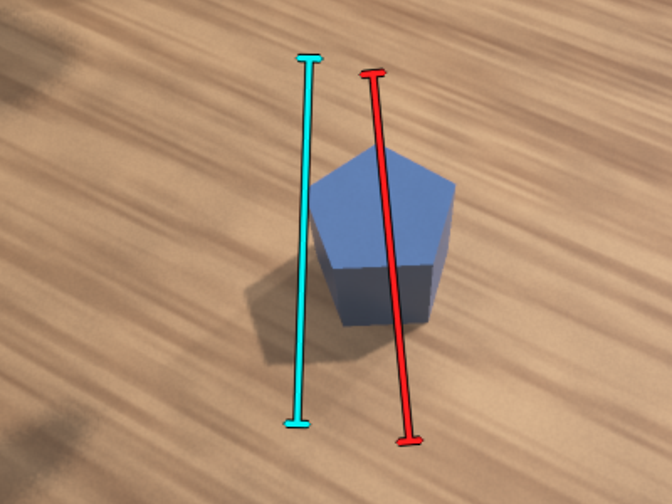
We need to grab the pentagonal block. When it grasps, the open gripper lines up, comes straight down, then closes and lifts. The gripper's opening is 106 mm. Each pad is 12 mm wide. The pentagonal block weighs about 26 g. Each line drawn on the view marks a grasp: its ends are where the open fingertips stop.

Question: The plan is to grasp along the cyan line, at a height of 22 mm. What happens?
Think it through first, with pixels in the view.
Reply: Open fingertips: (309, 58) and (297, 423)
Way in: clear.
The fingers overlap it by 10 mm from their tips.
They only catch its edge, so the first finger pushes it aside.
Answer: A finger catches its edge, and pushes it aside.
